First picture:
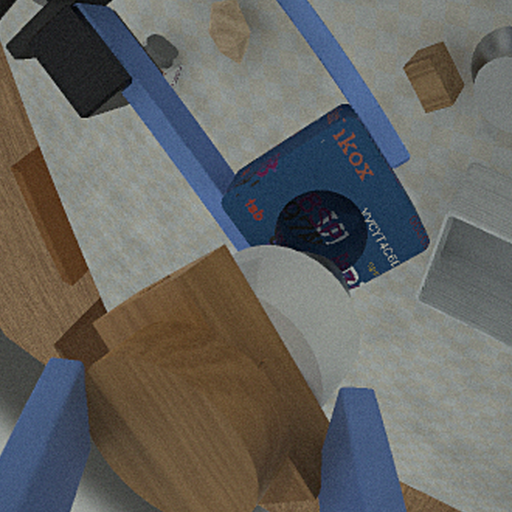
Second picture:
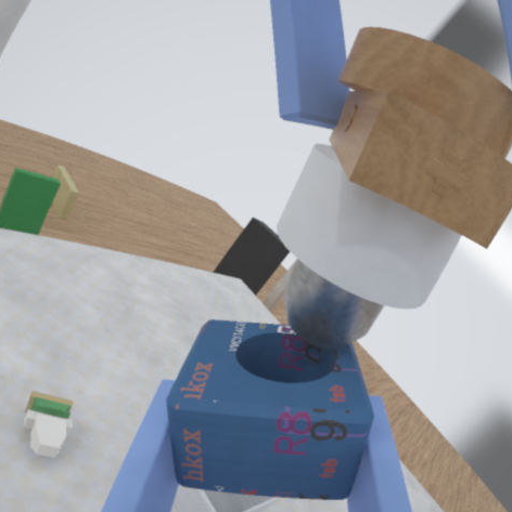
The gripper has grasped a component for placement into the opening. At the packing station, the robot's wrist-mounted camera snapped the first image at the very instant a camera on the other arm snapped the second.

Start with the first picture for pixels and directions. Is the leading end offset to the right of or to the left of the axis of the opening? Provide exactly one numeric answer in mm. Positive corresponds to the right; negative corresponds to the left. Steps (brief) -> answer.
Leading end at (315, 284), opening at (321, 234)
Gap along the axis ≈ 3.4 mm
Pushed straight in, it lands at (316, 278)
Its miss has a component of 3.7 px to the left
Scale that way ≈ 4.07 px/mm
Offset = 3.7 / 4.07 = 0.9 mm
Answer: -0.9
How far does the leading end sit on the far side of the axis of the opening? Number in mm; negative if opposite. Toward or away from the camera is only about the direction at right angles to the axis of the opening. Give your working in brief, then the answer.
The first picture: leading end at (315, 284), opening at (321, 234)
The second picture: leading end at (317, 326), opening at (286, 354)
Let g be the gap along the axis, d the offset away from the first picture's camera, and s the offset to the right in the first picture
s ≈ -0.9 mm
In the first picture it looks 12.1 mm out along the axis: 0.38 g + 0.93 d + 0.01 s = 12.1
In the second picture it looks 7.6 mm out along the axis: 0.87 g + 0.42 d + 0.25 s = 7.6
Solving: g = 3.4 mm, d = 11.6 mm
Answer: 11.6
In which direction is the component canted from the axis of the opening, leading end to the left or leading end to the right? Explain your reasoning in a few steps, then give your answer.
Leading end at (315, 284)
50 mm back along its center line: (206, 402)
If it were straight, that would be at (306, 424)
The difference has a component of 103.0 px to the left
At about 5.9 px/mm, that's 103.0 / 5.9 = 17.5 mm
Its back end leans asin(17.5 / 50) = 20° that way, so its leading end points to the right
Answer: Right
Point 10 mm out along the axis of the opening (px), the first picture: (320, 251)
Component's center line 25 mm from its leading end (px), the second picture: (364, 237)
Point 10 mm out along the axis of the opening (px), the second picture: (290, 313)
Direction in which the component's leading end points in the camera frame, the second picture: [-0.31, 0.73, 0.60]
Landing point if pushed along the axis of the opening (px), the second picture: (315, 338)
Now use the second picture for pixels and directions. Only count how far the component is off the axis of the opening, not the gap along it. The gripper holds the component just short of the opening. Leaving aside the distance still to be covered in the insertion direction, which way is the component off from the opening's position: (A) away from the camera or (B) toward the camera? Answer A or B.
A
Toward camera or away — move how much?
9.8 mm toward the camera.
